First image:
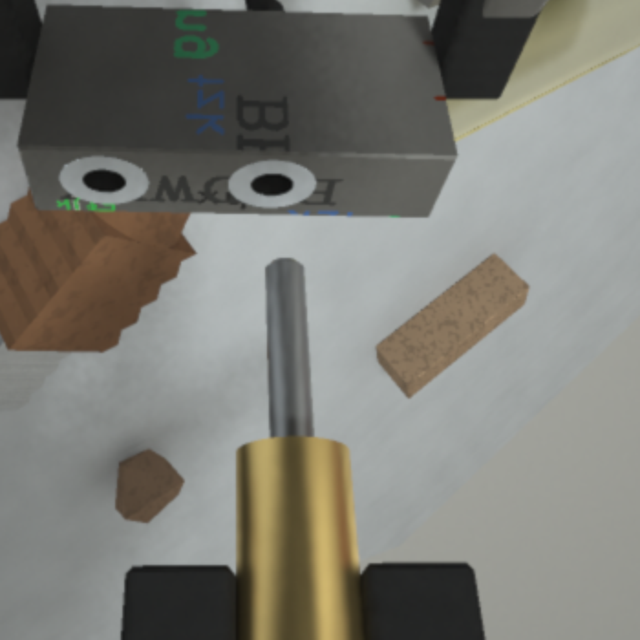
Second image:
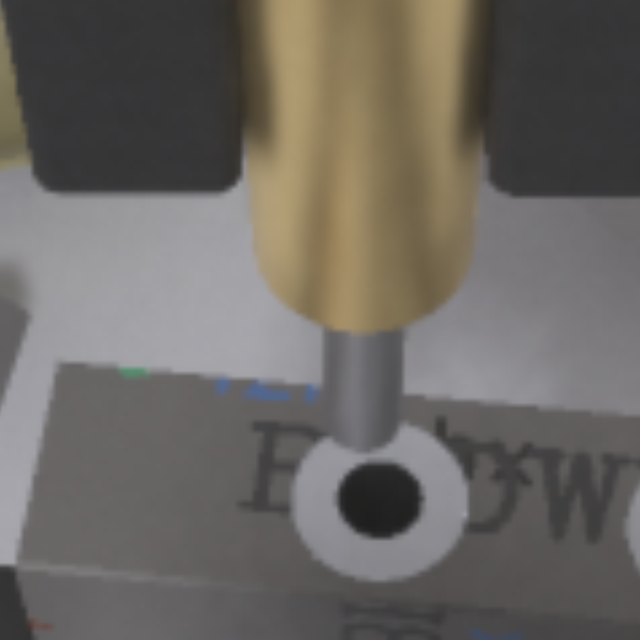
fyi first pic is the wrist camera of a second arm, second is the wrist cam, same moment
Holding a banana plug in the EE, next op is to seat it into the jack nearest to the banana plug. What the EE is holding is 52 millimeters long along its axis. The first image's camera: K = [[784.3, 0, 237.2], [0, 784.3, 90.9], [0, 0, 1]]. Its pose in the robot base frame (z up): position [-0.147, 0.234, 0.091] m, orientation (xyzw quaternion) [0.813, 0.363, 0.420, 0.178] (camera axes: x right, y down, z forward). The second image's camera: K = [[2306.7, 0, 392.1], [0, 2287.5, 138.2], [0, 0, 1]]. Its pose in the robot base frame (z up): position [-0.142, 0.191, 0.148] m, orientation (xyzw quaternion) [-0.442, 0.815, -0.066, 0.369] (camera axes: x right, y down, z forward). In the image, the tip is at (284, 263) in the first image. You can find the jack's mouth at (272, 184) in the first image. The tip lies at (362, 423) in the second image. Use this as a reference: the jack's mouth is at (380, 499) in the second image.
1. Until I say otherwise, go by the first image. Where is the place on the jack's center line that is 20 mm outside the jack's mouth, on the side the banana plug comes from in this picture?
(278, 366)

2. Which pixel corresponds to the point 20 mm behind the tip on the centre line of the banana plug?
(293, 477)

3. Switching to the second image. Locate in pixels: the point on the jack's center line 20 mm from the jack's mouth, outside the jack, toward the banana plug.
(384, 316)

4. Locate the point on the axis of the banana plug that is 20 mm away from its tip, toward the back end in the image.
(364, 212)

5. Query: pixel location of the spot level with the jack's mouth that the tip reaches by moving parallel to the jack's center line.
(362, 505)

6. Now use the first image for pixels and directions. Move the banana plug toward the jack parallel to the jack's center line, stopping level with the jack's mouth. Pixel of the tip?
(280, 182)

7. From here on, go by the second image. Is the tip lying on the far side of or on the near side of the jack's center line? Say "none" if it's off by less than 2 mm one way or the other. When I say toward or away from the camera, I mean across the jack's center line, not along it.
none

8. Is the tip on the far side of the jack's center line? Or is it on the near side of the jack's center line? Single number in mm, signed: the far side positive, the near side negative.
-0.4

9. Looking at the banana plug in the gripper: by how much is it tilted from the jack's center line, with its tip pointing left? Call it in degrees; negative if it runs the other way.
0

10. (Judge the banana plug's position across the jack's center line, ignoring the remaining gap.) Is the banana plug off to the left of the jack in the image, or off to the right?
It's off to the left.

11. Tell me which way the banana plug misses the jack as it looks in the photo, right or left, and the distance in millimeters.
Left, 1.0 millimeters

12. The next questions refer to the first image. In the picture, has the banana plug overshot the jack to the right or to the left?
It has overshot to the right.

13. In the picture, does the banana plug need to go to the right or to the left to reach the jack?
It needs to go to the left.
